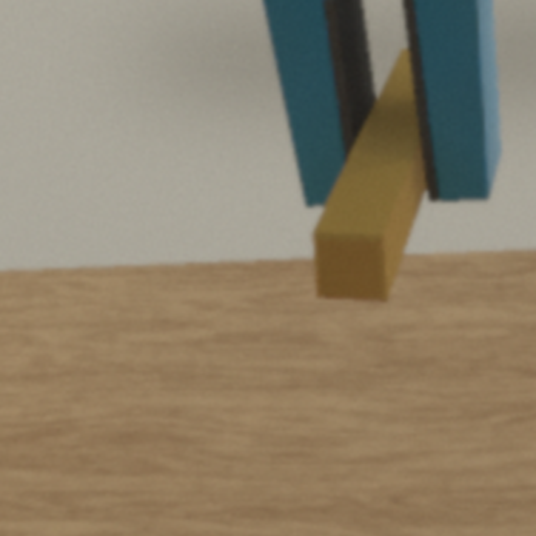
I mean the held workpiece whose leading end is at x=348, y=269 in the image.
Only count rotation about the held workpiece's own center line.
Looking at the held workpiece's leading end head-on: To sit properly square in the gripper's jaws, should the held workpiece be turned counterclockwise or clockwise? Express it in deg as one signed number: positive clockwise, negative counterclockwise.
-5
